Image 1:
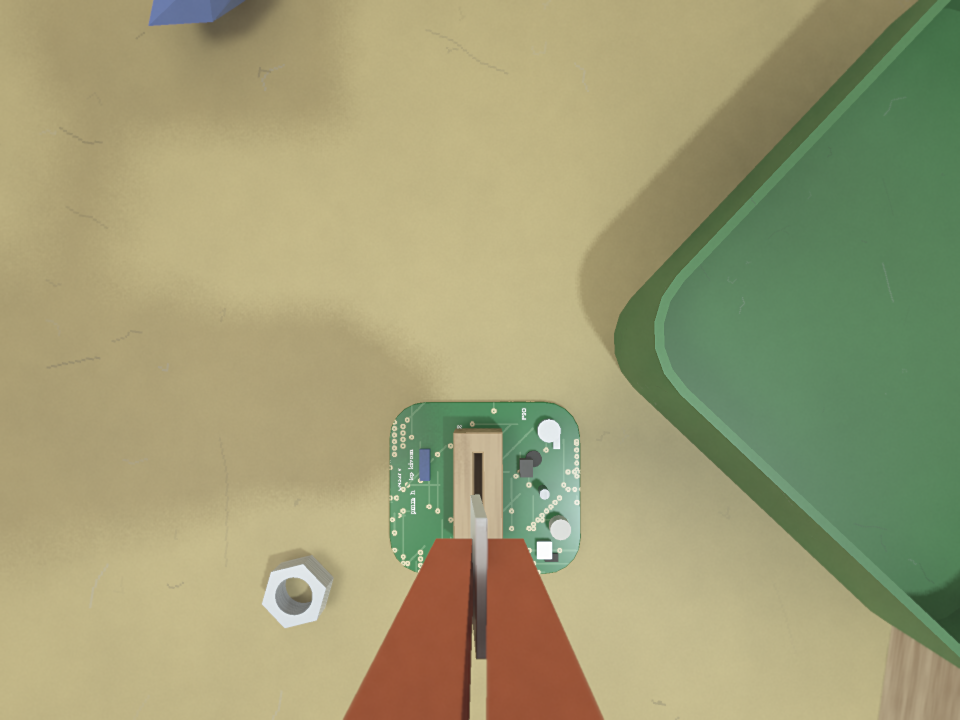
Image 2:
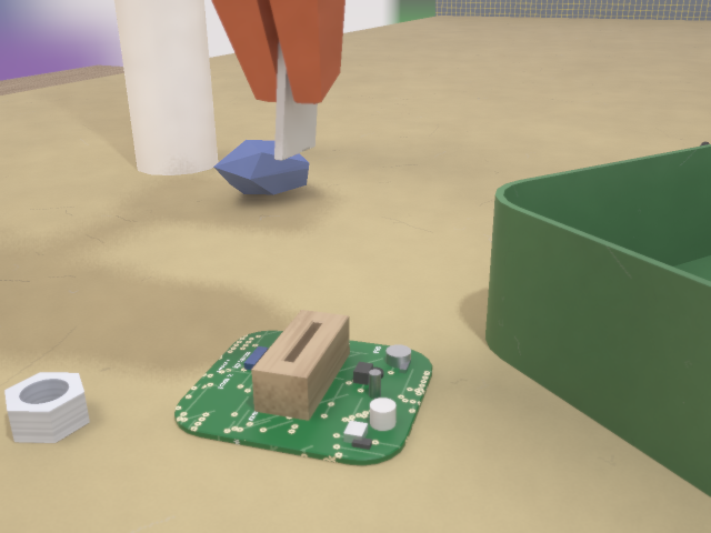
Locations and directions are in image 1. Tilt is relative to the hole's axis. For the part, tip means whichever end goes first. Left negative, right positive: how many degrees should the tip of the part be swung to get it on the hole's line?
3°
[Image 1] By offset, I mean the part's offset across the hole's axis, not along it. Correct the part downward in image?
No
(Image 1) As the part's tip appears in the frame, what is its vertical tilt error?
Tip tilted down
